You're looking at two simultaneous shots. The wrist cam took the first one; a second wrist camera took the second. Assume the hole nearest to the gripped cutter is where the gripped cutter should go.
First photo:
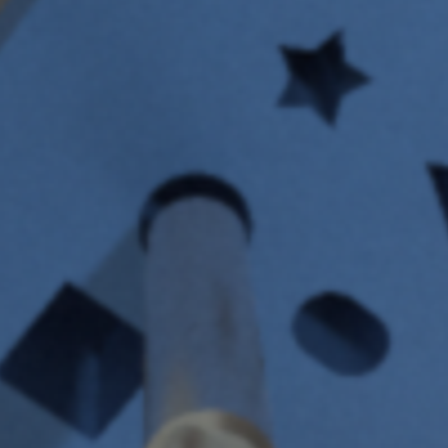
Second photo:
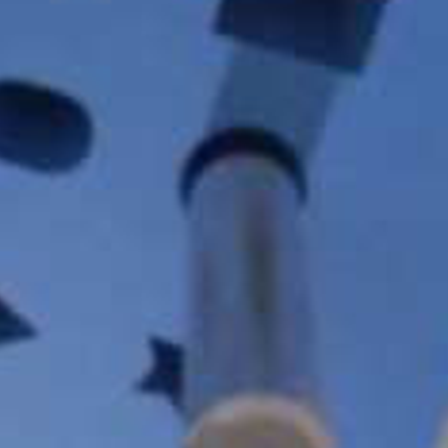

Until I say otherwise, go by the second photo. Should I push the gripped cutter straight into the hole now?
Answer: Yes. It's lined up and straight, so slide it straight in.
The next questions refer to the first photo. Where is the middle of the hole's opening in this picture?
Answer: (195, 227)
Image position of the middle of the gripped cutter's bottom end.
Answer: (196, 241)
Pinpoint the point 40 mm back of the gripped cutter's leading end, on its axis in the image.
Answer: (206, 414)
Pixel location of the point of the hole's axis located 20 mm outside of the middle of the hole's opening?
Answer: (199, 299)
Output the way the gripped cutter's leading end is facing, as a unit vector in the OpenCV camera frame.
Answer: [-0.01, -0.44, 0.90]
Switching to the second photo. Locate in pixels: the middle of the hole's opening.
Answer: (243, 187)
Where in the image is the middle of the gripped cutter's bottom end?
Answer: (243, 204)
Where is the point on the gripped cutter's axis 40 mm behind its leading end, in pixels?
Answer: (254, 399)
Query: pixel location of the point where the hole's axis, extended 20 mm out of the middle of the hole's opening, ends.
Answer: (247, 268)
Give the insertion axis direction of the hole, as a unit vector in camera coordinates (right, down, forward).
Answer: [-0.01, -0.45, 0.89]
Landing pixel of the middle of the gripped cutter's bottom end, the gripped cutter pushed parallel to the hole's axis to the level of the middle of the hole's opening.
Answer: (242, 188)
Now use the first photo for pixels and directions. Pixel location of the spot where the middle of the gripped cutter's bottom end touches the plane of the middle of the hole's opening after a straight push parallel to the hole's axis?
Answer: (195, 226)
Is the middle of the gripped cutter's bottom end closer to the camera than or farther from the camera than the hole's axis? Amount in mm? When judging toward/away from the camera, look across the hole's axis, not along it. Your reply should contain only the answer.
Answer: 0 mm
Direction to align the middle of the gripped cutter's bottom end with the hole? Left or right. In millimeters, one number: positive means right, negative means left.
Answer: 0
